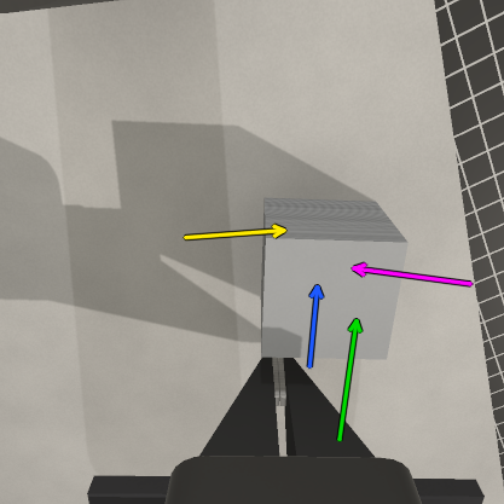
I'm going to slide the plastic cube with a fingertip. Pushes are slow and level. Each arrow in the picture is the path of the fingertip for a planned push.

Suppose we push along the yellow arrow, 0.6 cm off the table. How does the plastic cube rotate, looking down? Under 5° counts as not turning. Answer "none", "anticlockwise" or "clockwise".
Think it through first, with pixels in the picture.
The push goes from [185, 237] to [284, 230].
In the picture, it goes mostly right.
The center of mass is at [322, 274]. Projected to the push's height, it's at [317, 258].
The push's line passes above the center of mass.
Pushing right, above the center of mass, turns it clockwise.
Answer: clockwise
